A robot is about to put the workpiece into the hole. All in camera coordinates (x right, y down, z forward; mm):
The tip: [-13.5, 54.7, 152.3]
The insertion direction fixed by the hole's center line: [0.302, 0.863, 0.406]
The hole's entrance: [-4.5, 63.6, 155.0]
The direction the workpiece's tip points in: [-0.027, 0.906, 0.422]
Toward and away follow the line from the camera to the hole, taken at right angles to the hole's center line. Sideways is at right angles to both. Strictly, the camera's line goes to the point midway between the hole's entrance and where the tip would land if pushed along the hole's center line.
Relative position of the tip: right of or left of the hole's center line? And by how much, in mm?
left, 4.9 mm
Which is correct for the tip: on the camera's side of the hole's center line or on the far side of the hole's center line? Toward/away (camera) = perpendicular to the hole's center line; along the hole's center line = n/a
far side
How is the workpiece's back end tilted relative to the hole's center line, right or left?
right
